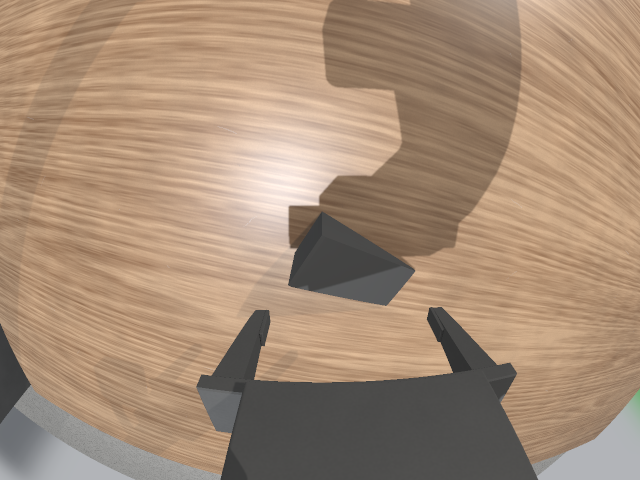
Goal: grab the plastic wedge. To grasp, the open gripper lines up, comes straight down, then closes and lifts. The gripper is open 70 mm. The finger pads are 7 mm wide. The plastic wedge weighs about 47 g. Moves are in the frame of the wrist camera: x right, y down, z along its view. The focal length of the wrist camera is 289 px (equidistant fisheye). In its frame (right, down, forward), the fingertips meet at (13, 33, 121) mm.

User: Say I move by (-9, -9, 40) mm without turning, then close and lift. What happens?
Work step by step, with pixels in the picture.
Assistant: Open fingertips: (266, 281) and (389, 280)
Their height above the table: 25 mm
Way in: clear.
The fingers overlap it by 13 mm from their tips.
They meet a corner or a slope.
That's too steep for friction to hold.
Answer: It slips out of the fingers as they lift.
